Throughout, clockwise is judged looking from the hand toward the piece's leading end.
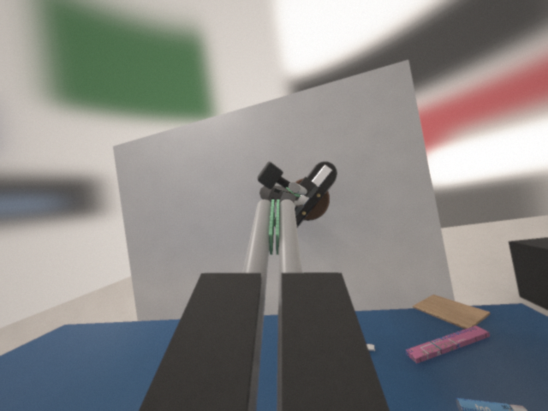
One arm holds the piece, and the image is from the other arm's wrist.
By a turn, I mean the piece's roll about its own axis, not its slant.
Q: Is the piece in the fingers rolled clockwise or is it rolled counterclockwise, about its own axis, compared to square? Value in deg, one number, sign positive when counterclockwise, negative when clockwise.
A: -17
